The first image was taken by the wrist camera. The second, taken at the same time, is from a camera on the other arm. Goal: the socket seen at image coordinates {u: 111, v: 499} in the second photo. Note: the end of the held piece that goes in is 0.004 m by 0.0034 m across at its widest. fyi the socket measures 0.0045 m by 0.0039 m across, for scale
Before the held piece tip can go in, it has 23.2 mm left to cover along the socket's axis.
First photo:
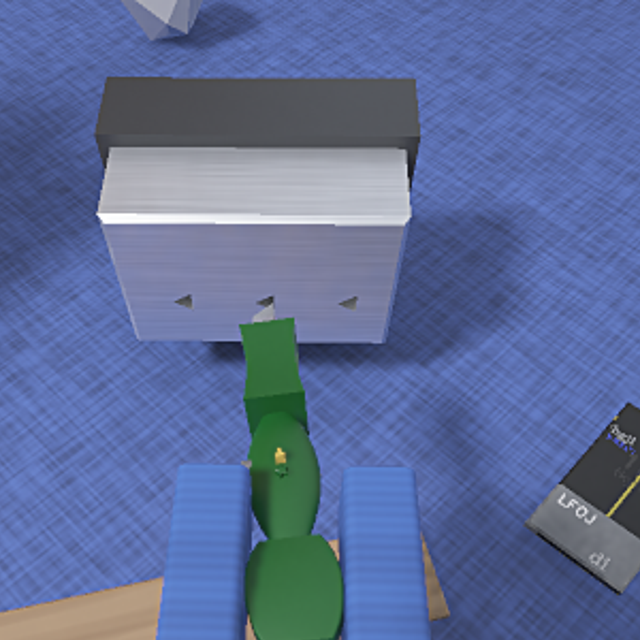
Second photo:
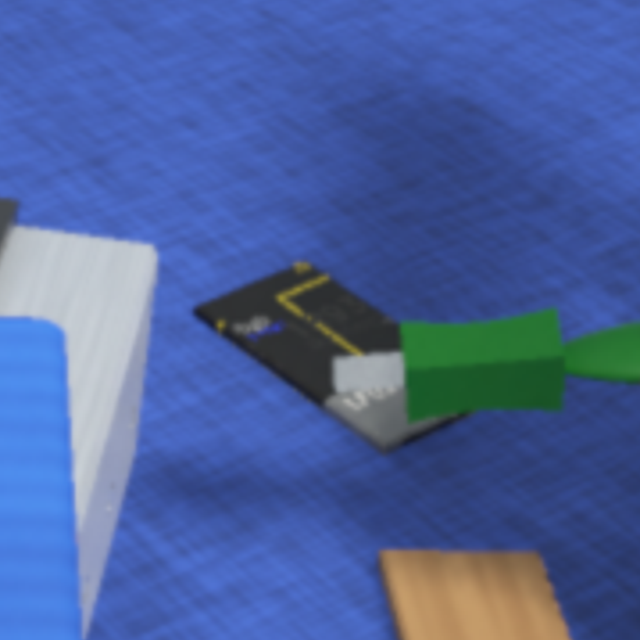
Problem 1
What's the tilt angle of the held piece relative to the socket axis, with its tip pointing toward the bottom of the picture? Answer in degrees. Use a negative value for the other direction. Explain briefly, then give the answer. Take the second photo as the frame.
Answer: Tip at (335, 378)
30 mm back along its center line: (624, 354)
If it were straight, that would be at (617, 421)
The difference has a component of 66.9 px toward the top of the picture
At about 9.37 px/mm, that's 66.9 / 9.37 = 7.1 mm
Its tail end leans asin(7.1 / 30) = 14° that way, so its tip points toward the bottom of the picture
Answer: 14
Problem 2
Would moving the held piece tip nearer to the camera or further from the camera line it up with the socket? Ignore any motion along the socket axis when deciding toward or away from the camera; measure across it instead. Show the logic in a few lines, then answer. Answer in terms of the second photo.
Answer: The second photo: tip at (335, 378), socket at (111, 499)
The first photo: tip at (267, 314), socket at (267, 303)
Let g be the gap along the axis, d the offset away from the second photo's camera, and s the offset downward in the second photo
s ≈ -18.2 mm
In the second photo it looks 22.1 mm out along the axis: 1.0 g + 0.08 d = 22.1
In the first photo it looks 0.0 mm across the axis (right is positive): 0.82 d - 0.57 s = 0.0
Solving: g = 23.1 mm, d = -12.7 mm
Answer: Further
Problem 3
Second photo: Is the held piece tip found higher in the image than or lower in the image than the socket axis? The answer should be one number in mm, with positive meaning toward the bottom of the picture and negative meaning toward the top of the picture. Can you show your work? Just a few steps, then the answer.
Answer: Tip at (335, 378), socket at (111, 499)
Gap along the axis ≈ 23.2 mm
Pushed straight in, it lands at (129, 346)
Its miss has a component of 154.1 px toward the top of the picture
Scale that way ≈ 8.47 px/mm
Offset = 154.1 / 8.47 = 18.2 mm
Answer: -18.2
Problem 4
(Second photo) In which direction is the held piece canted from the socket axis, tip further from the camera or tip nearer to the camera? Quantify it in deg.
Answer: Further, 4 deg
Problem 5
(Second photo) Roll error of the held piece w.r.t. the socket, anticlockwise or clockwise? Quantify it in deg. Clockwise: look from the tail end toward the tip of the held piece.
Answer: Unclear from this view: probably between 1 deg clockwise and 27 deg anticlockwise. A closer look or another angle would help.
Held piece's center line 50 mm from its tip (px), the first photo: (293, 581)
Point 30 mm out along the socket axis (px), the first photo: (262, 428)
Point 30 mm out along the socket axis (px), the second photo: (362, 543)
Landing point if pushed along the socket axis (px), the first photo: (271, 209)
